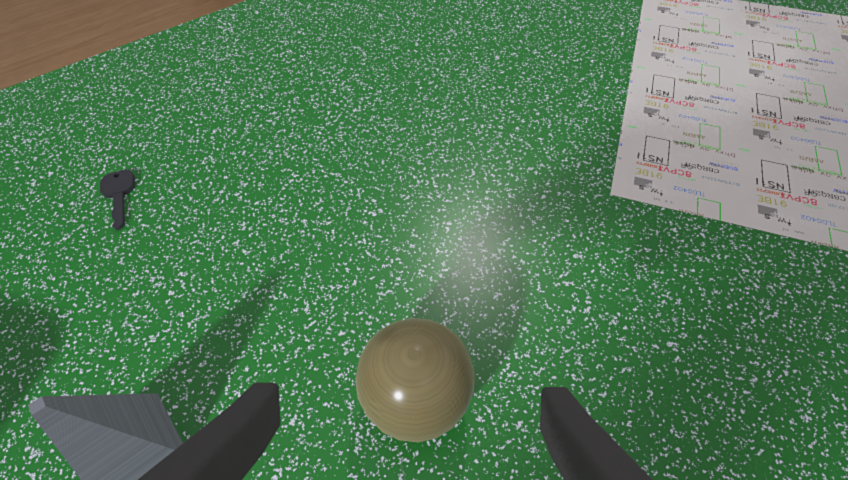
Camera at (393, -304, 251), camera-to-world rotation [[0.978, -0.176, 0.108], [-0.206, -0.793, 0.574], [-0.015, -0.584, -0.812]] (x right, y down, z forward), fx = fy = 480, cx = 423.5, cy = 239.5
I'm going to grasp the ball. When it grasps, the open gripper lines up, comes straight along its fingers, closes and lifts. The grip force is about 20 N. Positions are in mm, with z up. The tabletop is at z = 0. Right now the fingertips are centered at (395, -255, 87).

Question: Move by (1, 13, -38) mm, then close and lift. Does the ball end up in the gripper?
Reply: No.

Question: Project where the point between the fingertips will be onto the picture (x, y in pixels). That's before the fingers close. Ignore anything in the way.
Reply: (408, 403)
